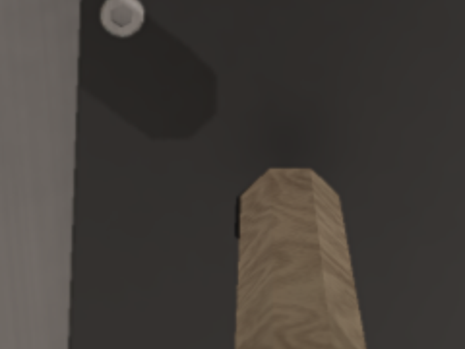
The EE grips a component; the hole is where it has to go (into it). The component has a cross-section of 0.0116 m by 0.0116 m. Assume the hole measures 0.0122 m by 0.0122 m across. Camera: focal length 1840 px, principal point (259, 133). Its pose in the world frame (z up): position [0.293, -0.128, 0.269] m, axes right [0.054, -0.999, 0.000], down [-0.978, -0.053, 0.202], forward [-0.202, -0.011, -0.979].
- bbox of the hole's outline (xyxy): [234, 172, 330, 265]
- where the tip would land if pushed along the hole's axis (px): (287, 183)

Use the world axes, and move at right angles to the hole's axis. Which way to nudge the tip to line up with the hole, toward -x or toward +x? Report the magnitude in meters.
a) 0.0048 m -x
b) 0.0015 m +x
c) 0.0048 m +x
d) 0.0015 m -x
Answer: a

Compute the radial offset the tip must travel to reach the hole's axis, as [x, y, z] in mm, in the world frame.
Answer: [-4.8, 0.4, 0.0]

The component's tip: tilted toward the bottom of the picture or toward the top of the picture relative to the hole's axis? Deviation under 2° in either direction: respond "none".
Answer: none

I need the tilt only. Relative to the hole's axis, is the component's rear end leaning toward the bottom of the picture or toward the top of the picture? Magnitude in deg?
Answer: 0°

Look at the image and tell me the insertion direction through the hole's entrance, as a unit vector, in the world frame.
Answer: [0.00, 0.00, -1.00]
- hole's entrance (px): (282, 219)

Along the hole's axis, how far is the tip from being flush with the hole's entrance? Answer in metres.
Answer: Unclear from nearly end-on: roughly 0.0100 to 0.0340 m. A side view would settle it.

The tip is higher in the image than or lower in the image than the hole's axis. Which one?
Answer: higher

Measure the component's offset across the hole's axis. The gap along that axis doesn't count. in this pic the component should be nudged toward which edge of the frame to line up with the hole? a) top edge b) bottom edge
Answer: b
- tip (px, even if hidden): (289, 213)

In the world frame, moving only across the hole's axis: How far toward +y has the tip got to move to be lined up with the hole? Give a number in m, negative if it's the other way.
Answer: 0.0004
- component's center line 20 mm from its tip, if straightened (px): (292, 258)
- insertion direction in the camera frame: [0.00, -0.20, 0.98]
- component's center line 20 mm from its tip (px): (292, 258)
